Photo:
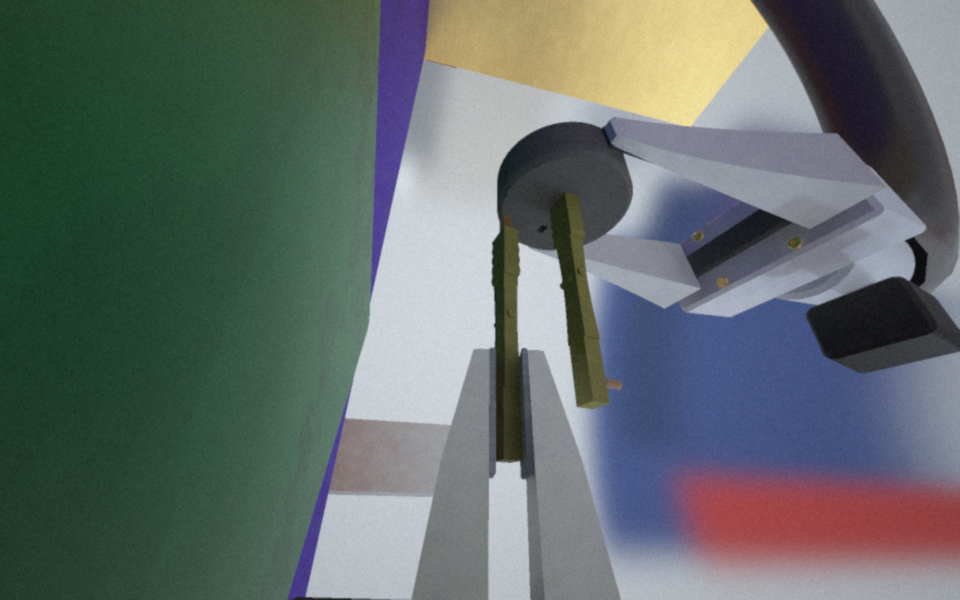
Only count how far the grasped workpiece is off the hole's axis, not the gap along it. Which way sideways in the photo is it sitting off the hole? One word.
left
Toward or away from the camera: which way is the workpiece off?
Toward the camera
